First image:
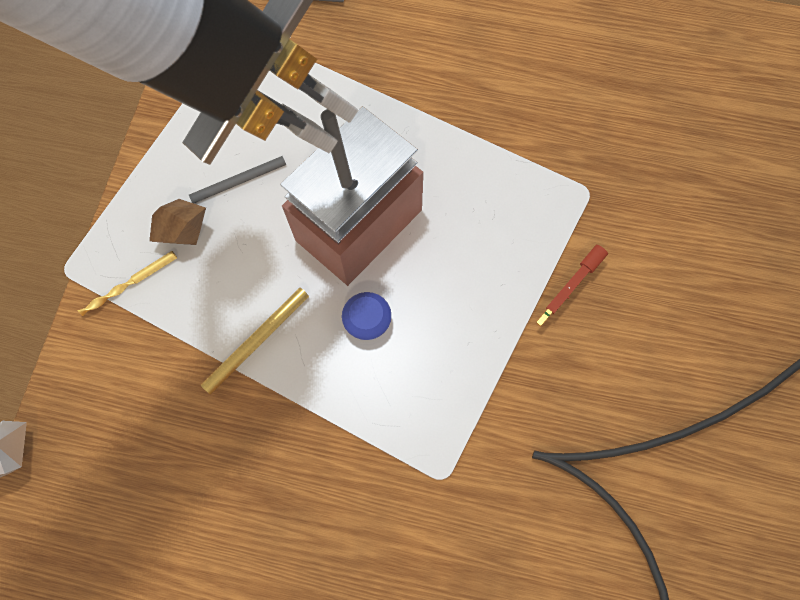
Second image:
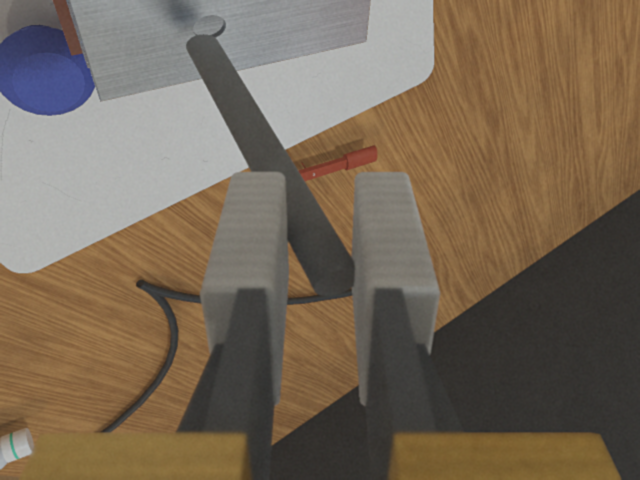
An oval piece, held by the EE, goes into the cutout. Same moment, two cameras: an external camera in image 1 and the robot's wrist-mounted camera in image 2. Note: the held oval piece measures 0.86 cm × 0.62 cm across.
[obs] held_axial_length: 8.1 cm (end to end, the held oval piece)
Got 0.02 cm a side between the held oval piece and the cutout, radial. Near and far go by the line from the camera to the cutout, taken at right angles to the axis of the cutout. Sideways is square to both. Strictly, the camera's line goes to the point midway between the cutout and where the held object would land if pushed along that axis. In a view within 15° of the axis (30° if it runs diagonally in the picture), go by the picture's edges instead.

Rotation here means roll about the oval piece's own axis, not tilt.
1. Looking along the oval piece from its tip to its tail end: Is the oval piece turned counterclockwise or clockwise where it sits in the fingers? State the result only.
Counterclockwise

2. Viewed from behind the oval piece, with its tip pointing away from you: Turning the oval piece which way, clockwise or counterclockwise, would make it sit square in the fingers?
Counterclockwise

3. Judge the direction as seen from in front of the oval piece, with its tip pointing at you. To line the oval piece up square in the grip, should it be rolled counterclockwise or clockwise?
Clockwise

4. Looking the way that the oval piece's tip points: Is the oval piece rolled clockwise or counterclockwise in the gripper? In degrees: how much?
Clockwise, 12°

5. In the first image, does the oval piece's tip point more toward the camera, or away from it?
Away
